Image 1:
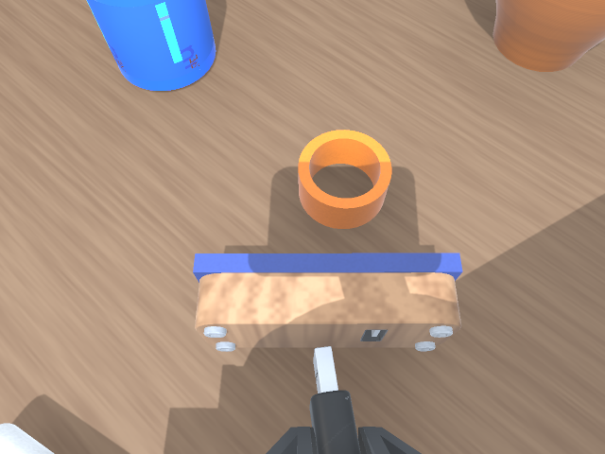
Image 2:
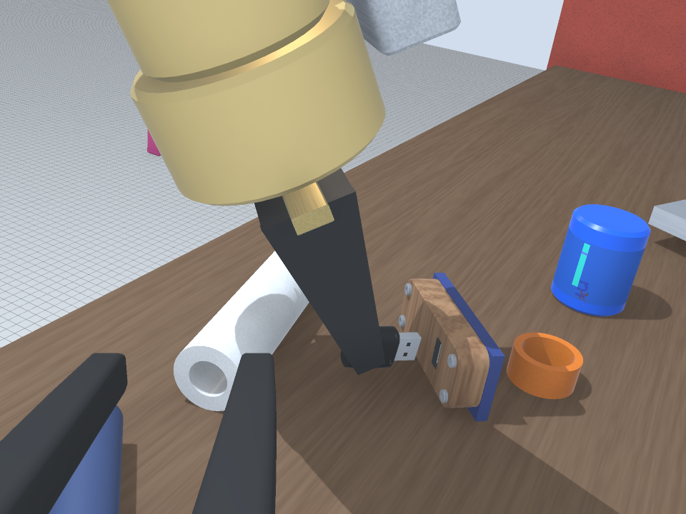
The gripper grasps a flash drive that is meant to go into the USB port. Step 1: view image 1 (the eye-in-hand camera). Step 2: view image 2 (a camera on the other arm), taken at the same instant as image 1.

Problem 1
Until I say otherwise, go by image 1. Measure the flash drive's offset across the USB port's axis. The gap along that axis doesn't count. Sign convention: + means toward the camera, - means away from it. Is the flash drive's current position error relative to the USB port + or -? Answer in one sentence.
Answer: The error is -.

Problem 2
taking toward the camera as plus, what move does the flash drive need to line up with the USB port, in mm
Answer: +4 mm

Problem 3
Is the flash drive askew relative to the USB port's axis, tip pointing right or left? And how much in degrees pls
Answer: Left, 8°

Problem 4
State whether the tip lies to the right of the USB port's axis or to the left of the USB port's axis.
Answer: Left

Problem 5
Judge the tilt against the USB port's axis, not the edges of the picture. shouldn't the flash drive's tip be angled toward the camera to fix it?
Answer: yes

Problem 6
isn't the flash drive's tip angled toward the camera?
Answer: no
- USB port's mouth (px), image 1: (373, 335)
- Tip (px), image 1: (321, 353)
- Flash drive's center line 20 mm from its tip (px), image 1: (333, 431)
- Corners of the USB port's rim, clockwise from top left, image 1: (366, 329), (387, 329), (379, 341), (360, 341)
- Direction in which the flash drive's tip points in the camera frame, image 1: [-0.13, -0.84, 0.52]
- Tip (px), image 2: (416, 346)
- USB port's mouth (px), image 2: (436, 353)
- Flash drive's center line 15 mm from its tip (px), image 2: (385, 346)
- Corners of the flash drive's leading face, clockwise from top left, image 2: (417, 332), (422, 337), (414, 360), (410, 354)
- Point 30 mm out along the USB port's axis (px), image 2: (368, 355)
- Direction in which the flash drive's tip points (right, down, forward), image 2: [0.91, 0.03, 0.41]
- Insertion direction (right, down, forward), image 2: [0.97, 0.01, 0.26]
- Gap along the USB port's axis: 4 mm
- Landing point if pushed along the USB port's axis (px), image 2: (423, 346)
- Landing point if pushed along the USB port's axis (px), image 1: (321, 340)
